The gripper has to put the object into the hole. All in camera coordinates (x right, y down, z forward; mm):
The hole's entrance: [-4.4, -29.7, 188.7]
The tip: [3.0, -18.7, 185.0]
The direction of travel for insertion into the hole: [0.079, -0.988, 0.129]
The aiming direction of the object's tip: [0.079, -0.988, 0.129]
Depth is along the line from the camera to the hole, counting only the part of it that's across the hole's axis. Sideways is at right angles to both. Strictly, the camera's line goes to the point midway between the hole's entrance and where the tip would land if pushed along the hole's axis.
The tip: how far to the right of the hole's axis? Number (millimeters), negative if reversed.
8
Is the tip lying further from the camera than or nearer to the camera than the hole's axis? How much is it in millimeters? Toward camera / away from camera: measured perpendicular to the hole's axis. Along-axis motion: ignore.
nearer, 2 mm
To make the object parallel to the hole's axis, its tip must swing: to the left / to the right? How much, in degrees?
0.0°
